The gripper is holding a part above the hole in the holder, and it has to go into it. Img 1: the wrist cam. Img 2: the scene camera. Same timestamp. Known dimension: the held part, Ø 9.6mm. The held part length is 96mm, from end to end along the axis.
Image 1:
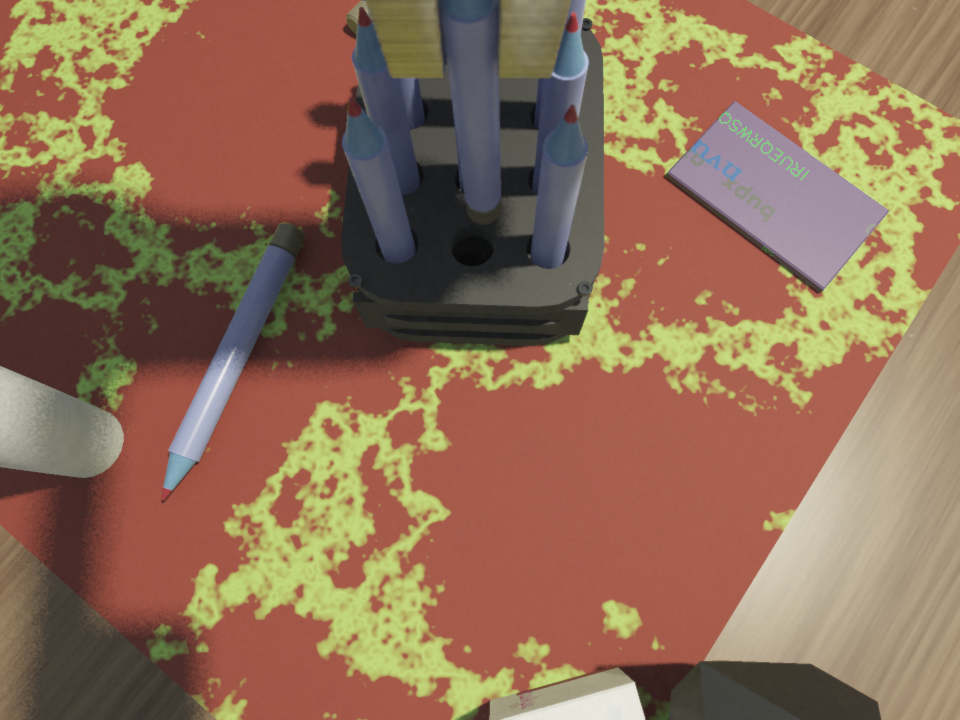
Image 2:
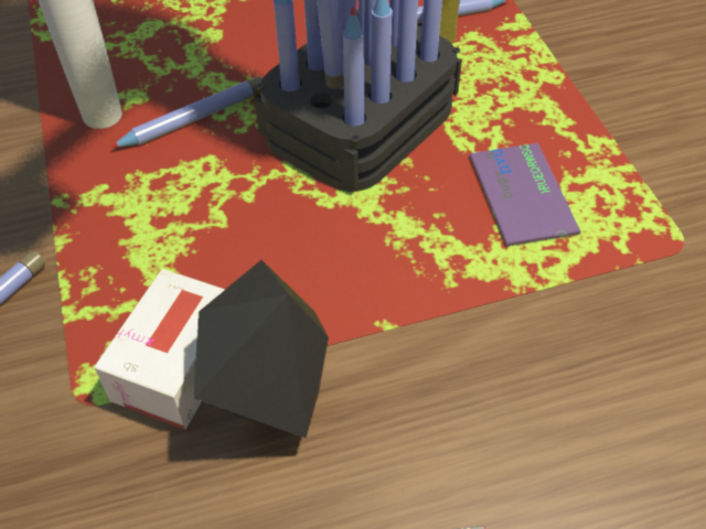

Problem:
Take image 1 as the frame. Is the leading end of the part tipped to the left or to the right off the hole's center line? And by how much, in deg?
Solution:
1° right
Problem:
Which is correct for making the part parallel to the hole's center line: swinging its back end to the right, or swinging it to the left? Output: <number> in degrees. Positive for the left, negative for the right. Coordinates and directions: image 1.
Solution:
-1
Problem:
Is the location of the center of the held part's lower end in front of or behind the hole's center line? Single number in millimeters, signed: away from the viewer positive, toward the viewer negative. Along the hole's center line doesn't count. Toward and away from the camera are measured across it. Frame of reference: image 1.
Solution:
7.3
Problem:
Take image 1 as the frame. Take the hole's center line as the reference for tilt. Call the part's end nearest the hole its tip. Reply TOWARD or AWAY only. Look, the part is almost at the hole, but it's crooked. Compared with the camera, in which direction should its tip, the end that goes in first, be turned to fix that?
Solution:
TOWARD
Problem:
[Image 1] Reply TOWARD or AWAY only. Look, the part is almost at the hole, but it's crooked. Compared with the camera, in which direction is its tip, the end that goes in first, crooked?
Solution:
AWAY
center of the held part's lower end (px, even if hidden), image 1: (483, 209)
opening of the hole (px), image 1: (472, 245)
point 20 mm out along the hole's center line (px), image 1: (469, 212)
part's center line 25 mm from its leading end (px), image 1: (480, 166)
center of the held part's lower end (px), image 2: (335, 84)
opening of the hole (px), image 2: (321, 100)
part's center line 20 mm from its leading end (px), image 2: (332, 53)
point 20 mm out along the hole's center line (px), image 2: (320, 69)
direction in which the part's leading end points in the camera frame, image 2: [0.06, 0.59, 0.80]
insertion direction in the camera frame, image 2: [0.01, 0.62, 0.78]
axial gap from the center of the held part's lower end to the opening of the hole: 7.2 mm
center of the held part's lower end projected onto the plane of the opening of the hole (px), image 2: (335, 95)
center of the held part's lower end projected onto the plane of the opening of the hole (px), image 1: (484, 221)
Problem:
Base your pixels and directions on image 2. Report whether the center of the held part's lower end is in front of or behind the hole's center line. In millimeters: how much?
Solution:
3.7 mm behind
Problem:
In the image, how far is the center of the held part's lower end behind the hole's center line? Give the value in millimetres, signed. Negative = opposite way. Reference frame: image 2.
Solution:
3.7
